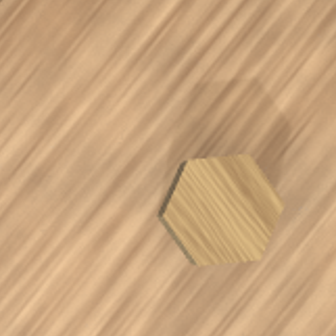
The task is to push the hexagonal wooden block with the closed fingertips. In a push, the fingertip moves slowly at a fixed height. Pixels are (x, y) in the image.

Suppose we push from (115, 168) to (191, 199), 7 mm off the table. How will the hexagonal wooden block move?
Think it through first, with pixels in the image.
In the image, it goes mostly right.
The center of mass is at (219, 210).
The push's line passes through the center of mass.
Pushing right, through the center of mass, slides it with almost no turn.
Answer: It slides along with almost no turn.
